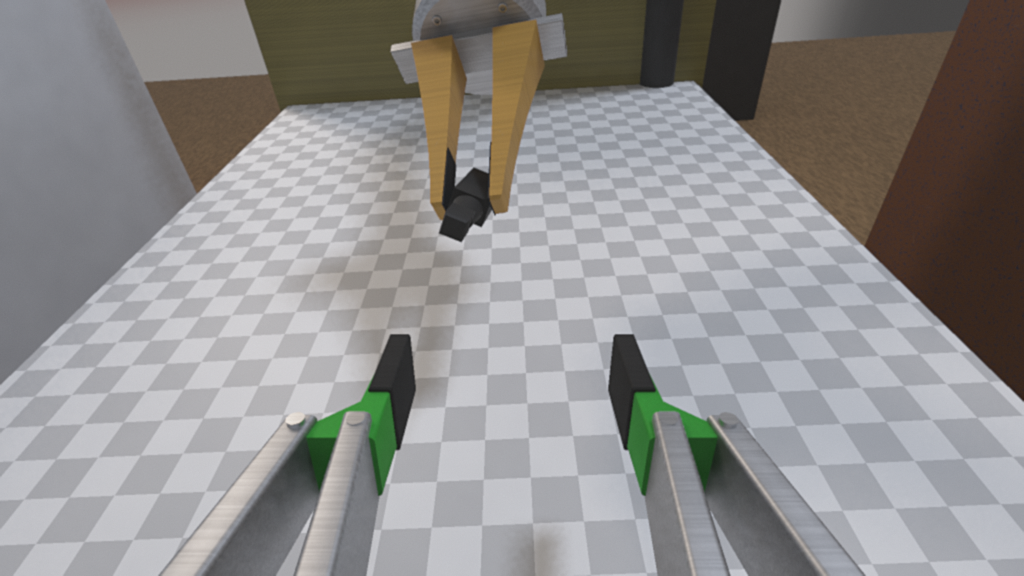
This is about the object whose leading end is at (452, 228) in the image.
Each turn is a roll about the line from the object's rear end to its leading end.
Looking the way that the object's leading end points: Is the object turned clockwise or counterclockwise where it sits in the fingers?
counterclockwise
